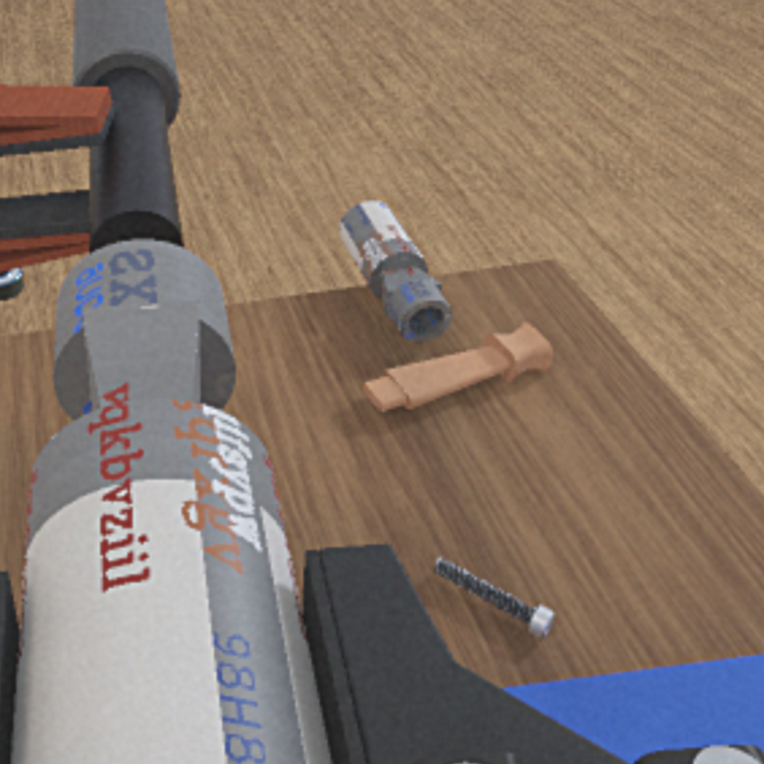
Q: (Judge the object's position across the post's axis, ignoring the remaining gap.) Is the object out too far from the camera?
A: No
